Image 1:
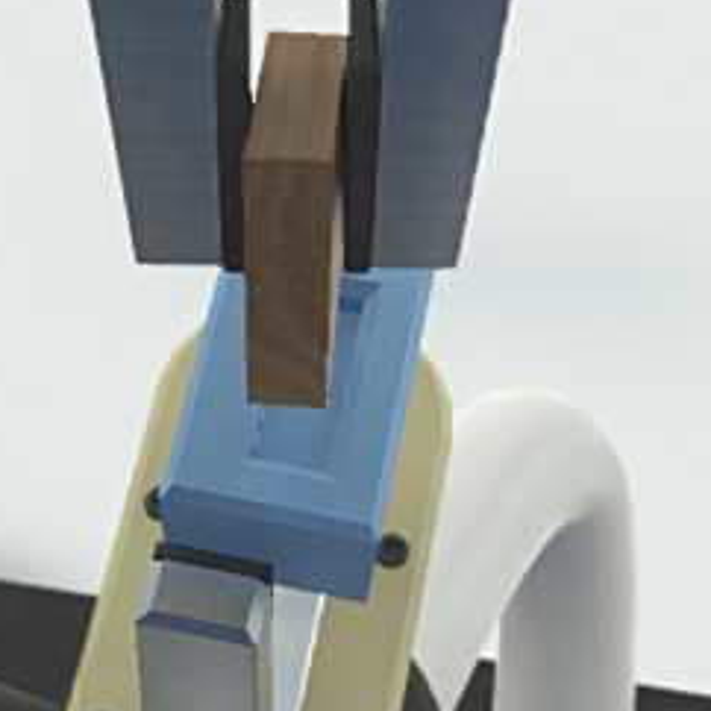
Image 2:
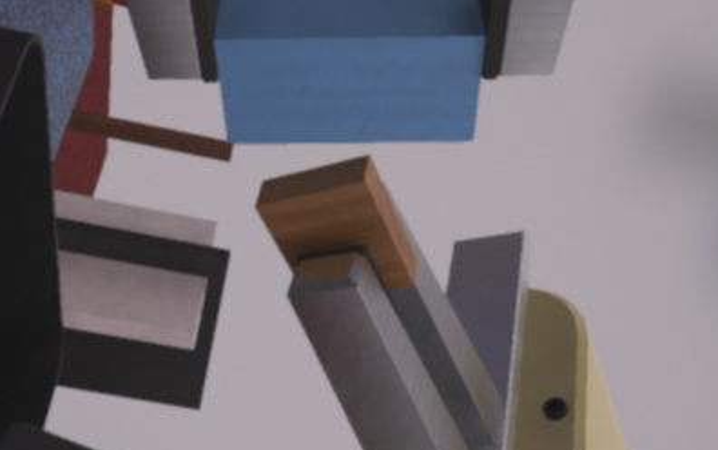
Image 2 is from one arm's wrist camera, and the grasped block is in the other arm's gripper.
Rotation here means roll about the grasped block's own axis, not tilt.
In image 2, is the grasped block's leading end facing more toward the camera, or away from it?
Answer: toward

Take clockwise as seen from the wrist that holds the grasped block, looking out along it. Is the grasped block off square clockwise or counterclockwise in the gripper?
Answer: clockwise

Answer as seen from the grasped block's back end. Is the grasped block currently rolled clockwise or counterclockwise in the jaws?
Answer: clockwise

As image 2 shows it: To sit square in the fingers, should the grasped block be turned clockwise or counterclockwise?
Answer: clockwise

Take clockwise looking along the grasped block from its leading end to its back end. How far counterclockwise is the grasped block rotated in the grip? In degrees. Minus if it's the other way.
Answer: 4
